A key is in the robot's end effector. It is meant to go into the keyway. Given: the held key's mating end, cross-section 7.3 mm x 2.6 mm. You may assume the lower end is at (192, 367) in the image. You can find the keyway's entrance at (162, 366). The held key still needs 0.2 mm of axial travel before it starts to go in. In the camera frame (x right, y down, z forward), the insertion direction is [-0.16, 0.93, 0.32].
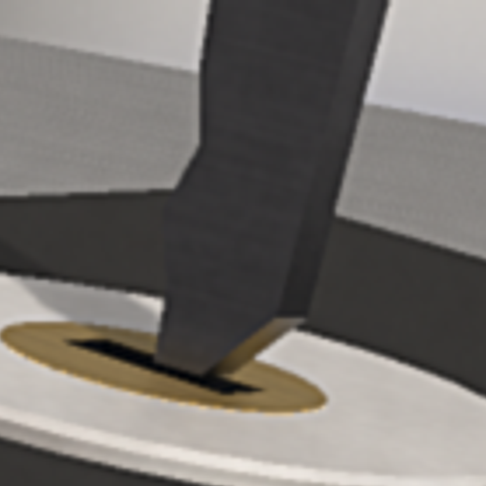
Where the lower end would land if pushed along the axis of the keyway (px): (191, 373)

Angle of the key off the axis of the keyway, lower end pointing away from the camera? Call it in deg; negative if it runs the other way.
-3
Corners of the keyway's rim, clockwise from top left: (58, 342), (103, 338), (267, 392), (223, 396)
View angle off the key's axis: 83°

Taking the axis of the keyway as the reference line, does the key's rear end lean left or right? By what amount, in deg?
Right, 1°
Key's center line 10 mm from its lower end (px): (255, 123)
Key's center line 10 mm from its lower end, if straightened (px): (250, 124)

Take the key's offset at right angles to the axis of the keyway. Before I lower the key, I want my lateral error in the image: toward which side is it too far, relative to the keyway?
The right.

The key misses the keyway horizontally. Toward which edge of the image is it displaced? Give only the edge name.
right
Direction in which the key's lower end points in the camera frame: [-0.19, 0.95, 0.27]
